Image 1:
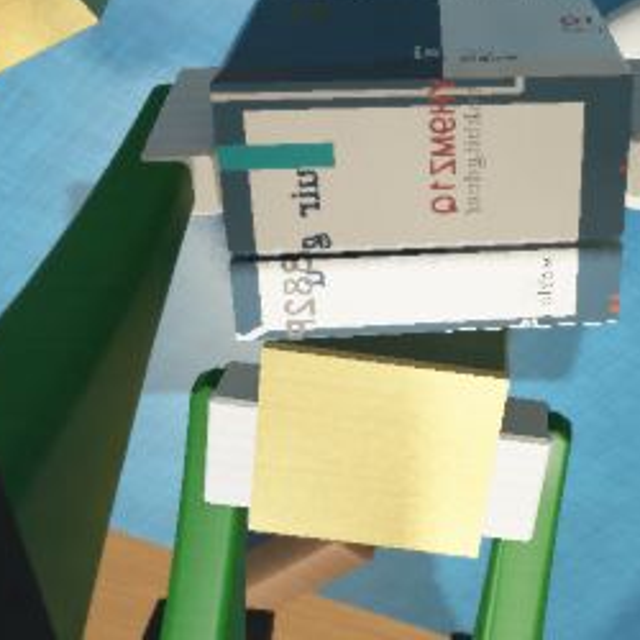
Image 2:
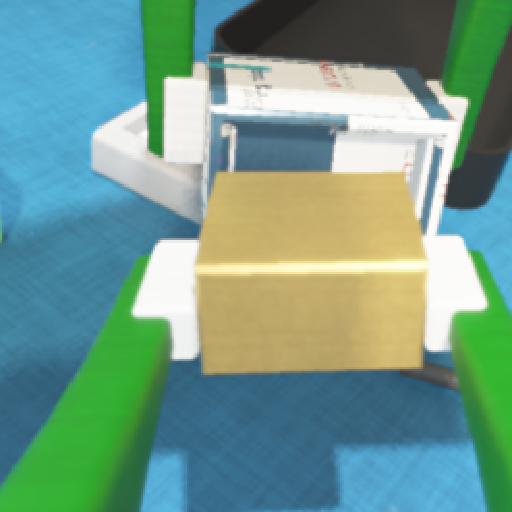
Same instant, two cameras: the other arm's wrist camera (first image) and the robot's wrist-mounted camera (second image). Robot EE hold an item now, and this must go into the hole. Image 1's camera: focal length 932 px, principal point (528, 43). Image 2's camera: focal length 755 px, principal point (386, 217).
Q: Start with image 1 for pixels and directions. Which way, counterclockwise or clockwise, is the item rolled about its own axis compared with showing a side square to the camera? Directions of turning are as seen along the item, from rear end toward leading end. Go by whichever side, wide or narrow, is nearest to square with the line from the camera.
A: counterclockwise
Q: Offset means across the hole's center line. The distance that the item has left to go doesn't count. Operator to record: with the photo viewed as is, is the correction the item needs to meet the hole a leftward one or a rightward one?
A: Rightward
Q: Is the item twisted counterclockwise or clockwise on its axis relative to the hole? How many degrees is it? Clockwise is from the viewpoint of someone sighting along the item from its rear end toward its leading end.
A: 6.5° counterclockwise
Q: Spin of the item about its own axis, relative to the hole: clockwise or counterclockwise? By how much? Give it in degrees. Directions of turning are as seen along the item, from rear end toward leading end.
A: 6.5° counterclockwise
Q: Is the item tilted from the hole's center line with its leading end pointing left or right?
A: right
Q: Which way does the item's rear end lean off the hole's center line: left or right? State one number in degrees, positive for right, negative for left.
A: -7.8
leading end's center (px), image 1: (396, 317)
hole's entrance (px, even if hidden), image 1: (430, 260)
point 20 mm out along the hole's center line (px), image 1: (433, 410)
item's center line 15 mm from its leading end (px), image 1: (382, 428)
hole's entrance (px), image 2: (330, 194)
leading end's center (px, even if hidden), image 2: (312, 217)
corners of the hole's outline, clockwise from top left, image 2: (236, 134), (432, 144), (412, 247), (229, 244)
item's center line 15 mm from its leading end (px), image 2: (312, 274)
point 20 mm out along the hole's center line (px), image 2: (356, 267)
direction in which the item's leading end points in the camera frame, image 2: [-0.09, -0.46, 0.88]
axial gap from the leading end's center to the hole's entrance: 7.1 mm
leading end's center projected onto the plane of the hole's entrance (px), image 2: (305, 194)
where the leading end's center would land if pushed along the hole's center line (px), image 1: (394, 261)
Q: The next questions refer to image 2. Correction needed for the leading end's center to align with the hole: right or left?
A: right
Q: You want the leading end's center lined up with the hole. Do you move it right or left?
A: right
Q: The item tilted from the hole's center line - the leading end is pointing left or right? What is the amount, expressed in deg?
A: 7.0° right
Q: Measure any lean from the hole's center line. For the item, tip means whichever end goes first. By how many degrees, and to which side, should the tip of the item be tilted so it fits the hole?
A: 7.0° to the left
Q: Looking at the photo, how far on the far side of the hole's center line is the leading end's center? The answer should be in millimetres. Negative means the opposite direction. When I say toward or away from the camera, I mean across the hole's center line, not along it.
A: -1.4
